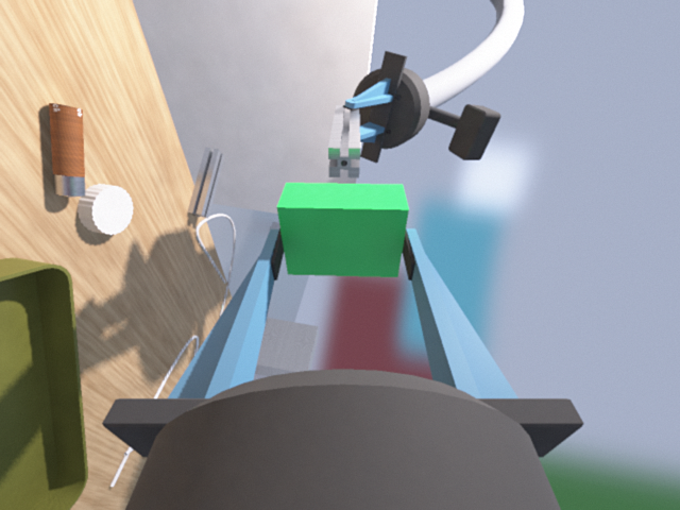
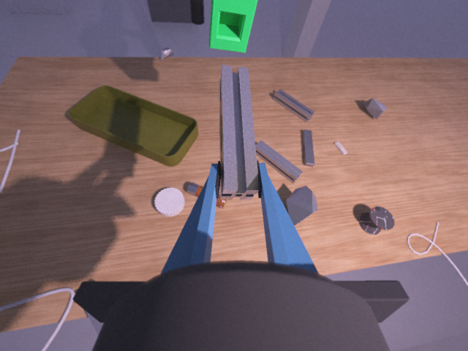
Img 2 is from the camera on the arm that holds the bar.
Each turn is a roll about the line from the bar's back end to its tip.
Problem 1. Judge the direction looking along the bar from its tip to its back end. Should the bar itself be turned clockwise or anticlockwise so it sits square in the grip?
Clockwise

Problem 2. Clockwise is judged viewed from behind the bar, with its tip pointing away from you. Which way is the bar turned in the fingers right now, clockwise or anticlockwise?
Clockwise

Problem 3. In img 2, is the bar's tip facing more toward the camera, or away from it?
Away
